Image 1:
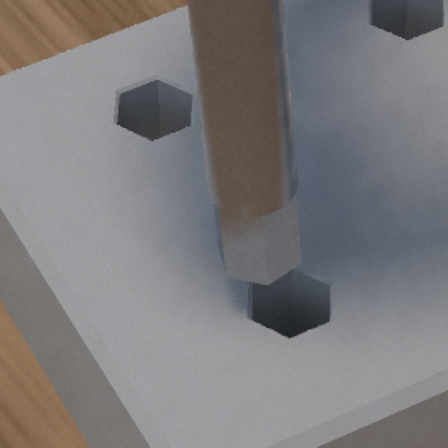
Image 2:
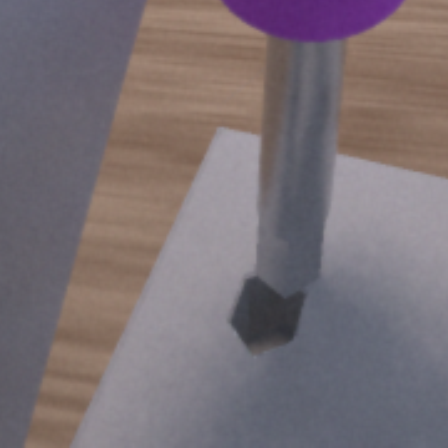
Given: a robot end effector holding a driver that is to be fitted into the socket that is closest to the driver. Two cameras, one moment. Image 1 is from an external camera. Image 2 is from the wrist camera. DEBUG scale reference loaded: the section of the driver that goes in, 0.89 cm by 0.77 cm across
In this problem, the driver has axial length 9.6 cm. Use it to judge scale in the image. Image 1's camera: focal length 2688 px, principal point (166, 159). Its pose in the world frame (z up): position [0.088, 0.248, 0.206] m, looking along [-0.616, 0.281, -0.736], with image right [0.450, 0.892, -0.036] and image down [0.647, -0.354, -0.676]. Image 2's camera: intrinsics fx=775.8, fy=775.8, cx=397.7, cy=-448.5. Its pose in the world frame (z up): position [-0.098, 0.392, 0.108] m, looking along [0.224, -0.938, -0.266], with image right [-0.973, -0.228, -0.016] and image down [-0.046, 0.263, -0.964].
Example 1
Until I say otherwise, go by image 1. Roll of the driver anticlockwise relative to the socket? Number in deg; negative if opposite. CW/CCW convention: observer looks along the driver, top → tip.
+13

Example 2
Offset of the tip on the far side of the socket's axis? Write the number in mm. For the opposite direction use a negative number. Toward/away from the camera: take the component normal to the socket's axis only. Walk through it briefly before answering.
Image 1: tip at (260, 259), socket at (290, 300)
Image 2: tip at (289, 257), socket at (268, 307)
Let g be the gap along the axis, d the offset away from image 1's camera, and s the offset to the right in image 1
s ≈ -3.1 mm
In image 1 it looks 4.1 mm out along the axis: 0.64 g + 0.77 d + 0.01 s = 4.1
In image 2 it looks 3.7 mm out along the axis: 0.52 g - 0.71 d - 0.48 s = 3.7
Solving: g = 5.4 mm, d = 0.9 mm
So: +0.9

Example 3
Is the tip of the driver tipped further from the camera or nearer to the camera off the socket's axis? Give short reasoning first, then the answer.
If it were straight, the driver would be seen about 40° from end-on
It's seen about 46° from end-on
Its top leans 46 - 40 = 6° further from the camera, so its tip points nearer to the camera
So: nearer

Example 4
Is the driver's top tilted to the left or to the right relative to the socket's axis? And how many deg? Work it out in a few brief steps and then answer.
Tip at (260, 259)
30 mm back along its center line: (237, 27)
If it were straight, that would be at (256, 48)
The difference has a component of 19.1 px to the left
At about 10.8 px/mm, that's 19.1 / 10.8 = 1.8 mm
Its top leans asin(1.8 / 30) = 3° that way, so its tip points to the right
So: left, 3°
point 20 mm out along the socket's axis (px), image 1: (290, 167)
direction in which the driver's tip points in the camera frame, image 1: [0.09, 0.74, 0.66]
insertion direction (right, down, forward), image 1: [0.04, 0.68, 0.74]
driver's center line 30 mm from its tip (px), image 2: (304, 69)
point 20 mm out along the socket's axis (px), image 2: (257, 184)
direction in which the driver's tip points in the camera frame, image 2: [-0.10, 0.95, 0.28]
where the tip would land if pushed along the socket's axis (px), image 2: (291, 289)
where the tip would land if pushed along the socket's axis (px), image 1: (260, 294)
